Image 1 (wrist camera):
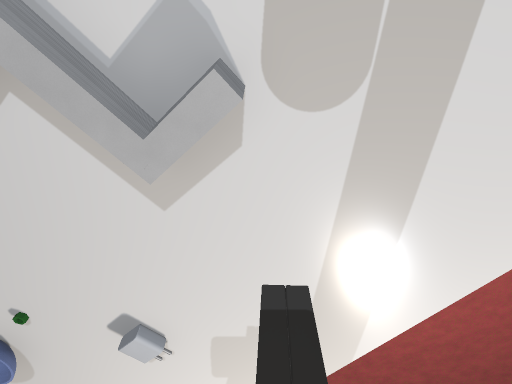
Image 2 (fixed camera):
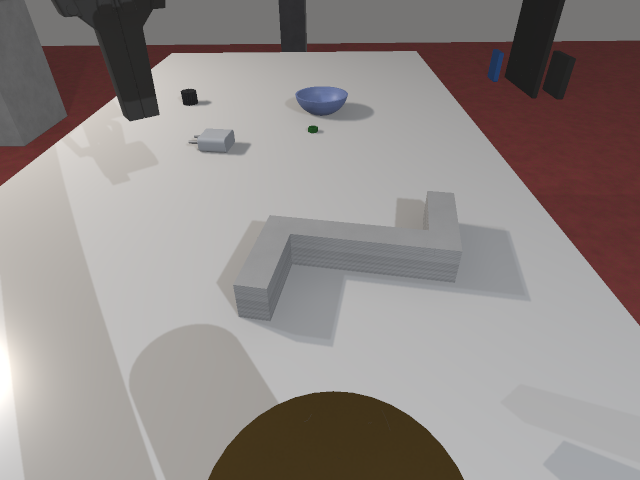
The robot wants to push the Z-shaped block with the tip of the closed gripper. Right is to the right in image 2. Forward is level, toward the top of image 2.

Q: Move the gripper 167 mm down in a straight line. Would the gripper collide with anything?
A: Yes
